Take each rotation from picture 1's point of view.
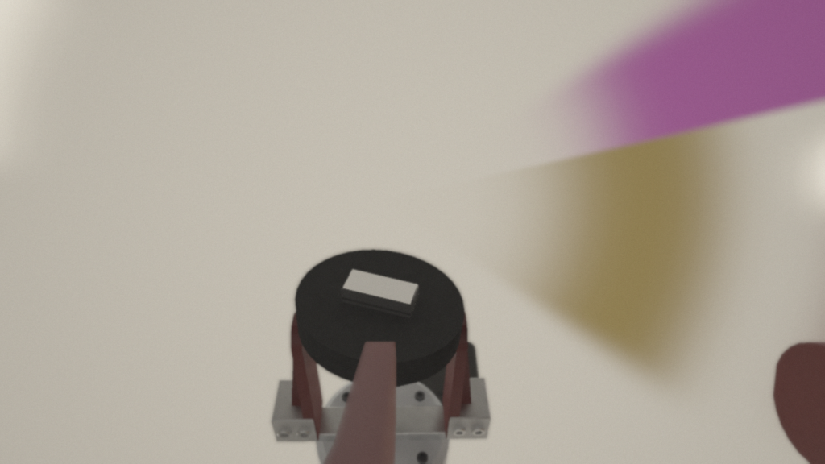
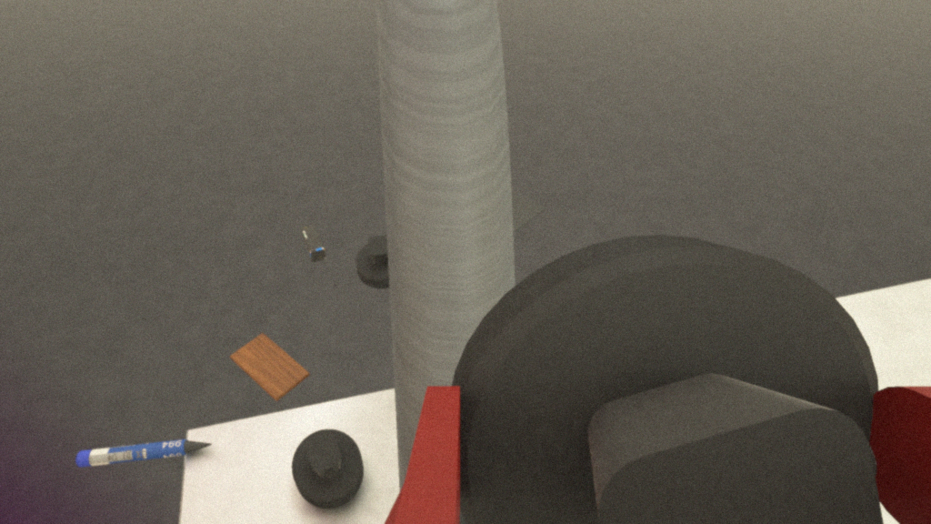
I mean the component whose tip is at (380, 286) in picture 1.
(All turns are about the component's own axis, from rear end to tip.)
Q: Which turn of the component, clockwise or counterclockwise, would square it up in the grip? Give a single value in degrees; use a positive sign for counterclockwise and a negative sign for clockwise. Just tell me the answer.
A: 16

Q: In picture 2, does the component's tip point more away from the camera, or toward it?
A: Away

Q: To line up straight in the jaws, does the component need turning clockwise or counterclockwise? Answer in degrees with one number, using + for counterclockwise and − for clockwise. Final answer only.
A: 16
